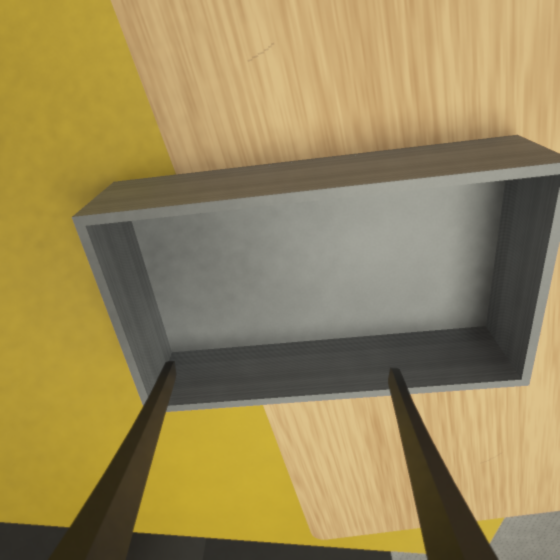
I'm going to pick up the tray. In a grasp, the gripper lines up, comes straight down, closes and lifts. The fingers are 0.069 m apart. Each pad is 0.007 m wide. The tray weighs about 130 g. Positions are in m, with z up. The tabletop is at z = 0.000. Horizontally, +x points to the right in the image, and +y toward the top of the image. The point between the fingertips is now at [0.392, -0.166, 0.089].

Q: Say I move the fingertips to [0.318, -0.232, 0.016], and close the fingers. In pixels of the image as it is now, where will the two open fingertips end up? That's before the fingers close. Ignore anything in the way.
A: [87, 368] and [212, 372]

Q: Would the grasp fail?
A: Yes
